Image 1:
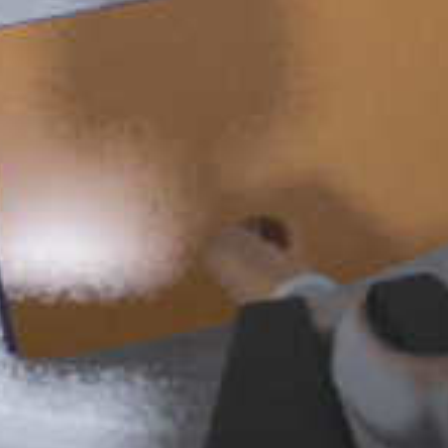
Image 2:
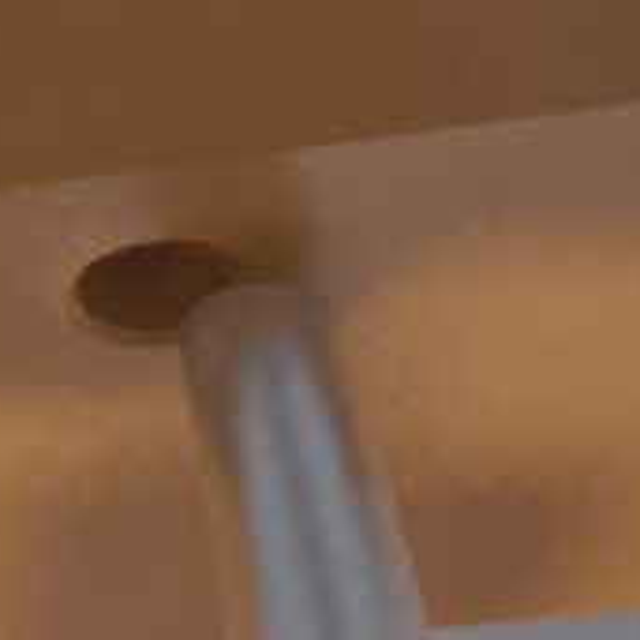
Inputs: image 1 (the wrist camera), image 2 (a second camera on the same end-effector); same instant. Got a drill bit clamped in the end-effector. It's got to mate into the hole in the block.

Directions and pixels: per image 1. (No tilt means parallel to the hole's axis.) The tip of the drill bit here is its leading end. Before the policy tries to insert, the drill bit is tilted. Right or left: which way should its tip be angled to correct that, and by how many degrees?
Right, 3 degrees

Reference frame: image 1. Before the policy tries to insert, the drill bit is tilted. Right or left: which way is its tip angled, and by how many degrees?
Left, 3 degrees

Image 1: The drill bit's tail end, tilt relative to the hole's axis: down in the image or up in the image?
down

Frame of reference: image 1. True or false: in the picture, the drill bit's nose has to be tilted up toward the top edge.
False
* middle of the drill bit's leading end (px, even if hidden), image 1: [230, 250]
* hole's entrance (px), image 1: [260, 245]
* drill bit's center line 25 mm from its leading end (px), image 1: [266, 280]
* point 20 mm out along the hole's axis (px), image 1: [285, 257]
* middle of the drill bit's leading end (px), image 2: [258, 321]
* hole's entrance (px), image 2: [160, 295]
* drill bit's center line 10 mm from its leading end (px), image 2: [294, 483]
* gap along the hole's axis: 2 mm
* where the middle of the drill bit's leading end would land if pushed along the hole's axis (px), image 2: [251, 293]
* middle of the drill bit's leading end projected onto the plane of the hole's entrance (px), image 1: [228, 248]
